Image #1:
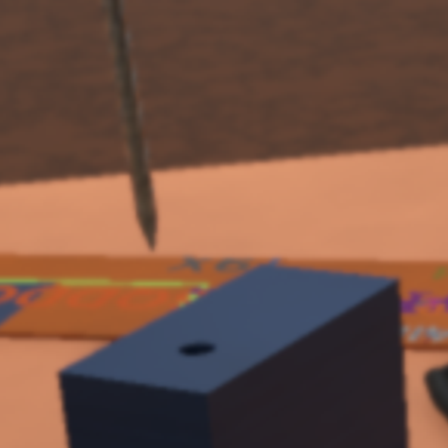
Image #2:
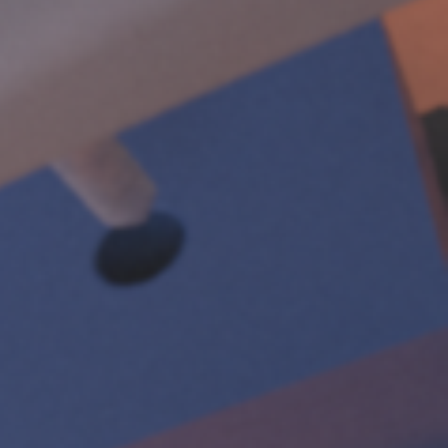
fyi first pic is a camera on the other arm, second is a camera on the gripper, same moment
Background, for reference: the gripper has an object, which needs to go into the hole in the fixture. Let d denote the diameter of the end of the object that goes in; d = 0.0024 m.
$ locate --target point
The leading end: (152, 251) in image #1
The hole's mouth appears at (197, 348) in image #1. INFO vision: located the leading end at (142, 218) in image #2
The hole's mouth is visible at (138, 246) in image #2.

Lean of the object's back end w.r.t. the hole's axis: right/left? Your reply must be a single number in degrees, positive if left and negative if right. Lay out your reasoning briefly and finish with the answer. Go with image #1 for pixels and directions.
Leading end at (152, 251)
20 mm back along its center line: (123, 69)
If it were straight, that would be at (132, 70)
The difference has a component of 9.1 px left
At about 9.42 px/mm, that's 9.1 / 9.42 = 1.0 mm
Its back end leans asin(1.0 / 20) = 3° that way, so its leading end points right
Final answer: +3
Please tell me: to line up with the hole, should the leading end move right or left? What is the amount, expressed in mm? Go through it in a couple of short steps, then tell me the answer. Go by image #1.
Leading end at (152, 251), hole at (197, 348)
Gap along the axis ≈ 11.6 mm
Pushed straight in, it lands at (164, 350)
Its miss has a component of 33.0 px left
Scale that way ≈ 8.87 px/mm
Offset = 33.0 / 8.87 = 3.7 mm
Final answer: right, 3.7 mm
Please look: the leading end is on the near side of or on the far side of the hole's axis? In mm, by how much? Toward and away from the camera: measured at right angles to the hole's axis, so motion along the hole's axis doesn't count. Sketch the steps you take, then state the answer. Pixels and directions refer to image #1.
Image #1: leading end at (152, 251), hole at (197, 348)
Image #2: leading end at (142, 218), hole at (138, 246)
Let g be the gap along the axis, d the offset away from image #1's camera, and s the offset to the right in image #1
s ≈ -3.7 mm
In image #1 it looks 11.2 mm out along the axis: 0.95 g + 0.32 d = 11.2
In image #2 it looks 0.7 mm across the axis (right is positive): -0.93 d - 0.37 s = 0.7
Solving: g = 11.5 mm, d = 0.7 mm
Final answer: far side, 0.7 mm
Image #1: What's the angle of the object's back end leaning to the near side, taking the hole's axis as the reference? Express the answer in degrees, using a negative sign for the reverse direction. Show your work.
If it were straight, the object would be seen about 74° from end-on
It's seen about 77° from end-on
Its back end leans 77 - 74 = 3° to the far side, so its leading end points to the near side
Final answer: -3
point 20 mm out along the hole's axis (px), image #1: (178, 175)
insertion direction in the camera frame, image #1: [0.07, 0.90, 0.44]
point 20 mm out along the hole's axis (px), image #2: (49, 119)
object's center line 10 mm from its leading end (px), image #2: (96, 166)
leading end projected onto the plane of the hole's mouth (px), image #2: (188, 286)
